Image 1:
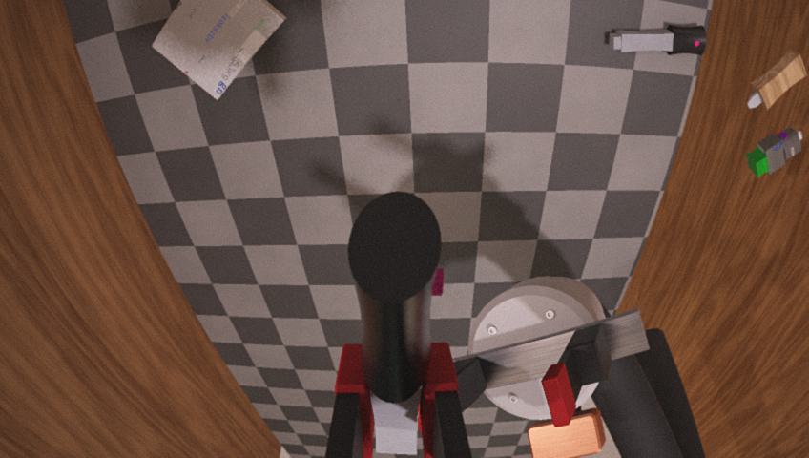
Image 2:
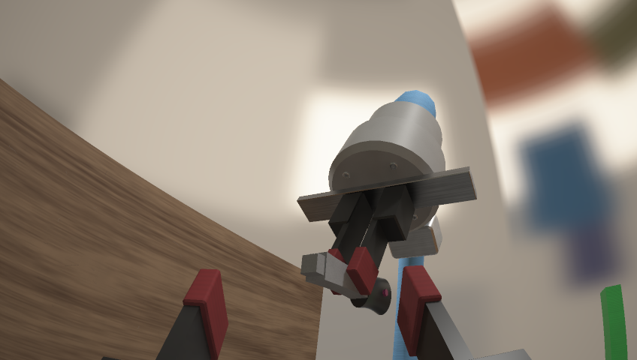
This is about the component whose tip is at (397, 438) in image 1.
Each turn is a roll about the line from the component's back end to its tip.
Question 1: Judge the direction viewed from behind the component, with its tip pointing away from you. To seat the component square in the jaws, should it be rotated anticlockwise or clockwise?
anticlockwise
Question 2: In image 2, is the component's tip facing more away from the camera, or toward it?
toward
